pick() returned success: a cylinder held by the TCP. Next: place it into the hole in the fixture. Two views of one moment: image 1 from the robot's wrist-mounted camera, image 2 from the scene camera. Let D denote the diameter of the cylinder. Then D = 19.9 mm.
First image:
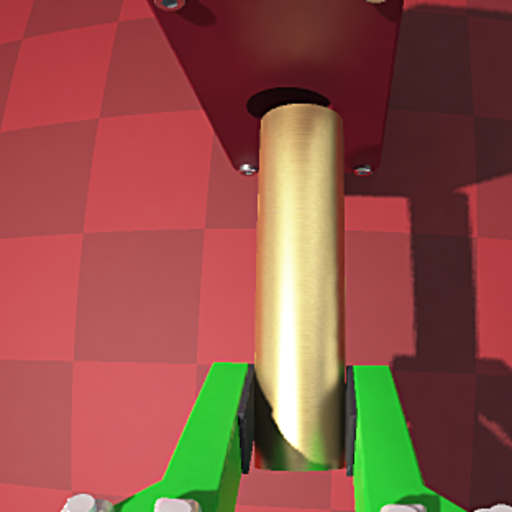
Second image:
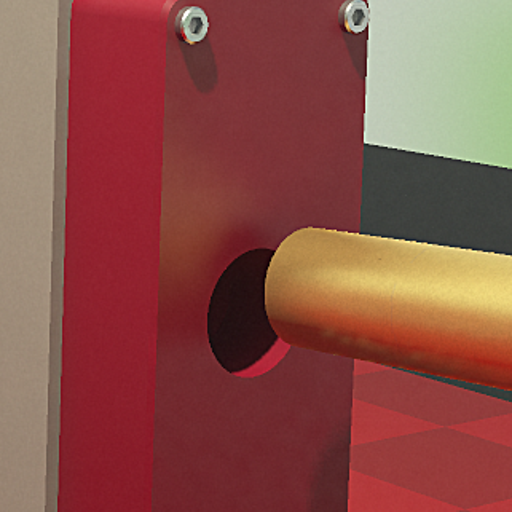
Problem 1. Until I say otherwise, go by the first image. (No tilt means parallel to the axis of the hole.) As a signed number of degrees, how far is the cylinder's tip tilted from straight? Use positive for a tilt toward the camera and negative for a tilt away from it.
-3°
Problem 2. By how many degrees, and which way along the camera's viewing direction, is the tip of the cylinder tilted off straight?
3° away from the camera
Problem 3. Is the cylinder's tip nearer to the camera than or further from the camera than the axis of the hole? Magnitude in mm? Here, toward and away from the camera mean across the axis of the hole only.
Nearer, 5.7 mm
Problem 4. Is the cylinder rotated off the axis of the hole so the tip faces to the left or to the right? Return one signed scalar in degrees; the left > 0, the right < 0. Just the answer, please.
1
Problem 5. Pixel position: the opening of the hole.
(289, 107)
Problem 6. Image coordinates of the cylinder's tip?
(301, 124)
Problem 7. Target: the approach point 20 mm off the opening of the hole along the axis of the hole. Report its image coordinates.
(285, 178)
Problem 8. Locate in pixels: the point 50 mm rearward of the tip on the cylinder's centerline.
(300, 326)
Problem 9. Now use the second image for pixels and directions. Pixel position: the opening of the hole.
(255, 312)
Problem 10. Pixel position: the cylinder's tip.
(306, 287)
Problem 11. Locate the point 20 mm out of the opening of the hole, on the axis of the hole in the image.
(344, 337)
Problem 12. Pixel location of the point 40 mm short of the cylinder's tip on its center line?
(508, 322)
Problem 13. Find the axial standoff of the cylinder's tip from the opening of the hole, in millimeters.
7.6 mm
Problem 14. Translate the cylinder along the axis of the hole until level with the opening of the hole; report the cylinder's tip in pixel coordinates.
(273, 279)
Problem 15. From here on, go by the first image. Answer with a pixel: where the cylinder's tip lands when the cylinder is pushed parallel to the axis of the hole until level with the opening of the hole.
(303, 97)
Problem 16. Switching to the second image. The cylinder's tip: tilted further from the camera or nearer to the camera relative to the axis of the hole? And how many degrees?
Nearer, 1°
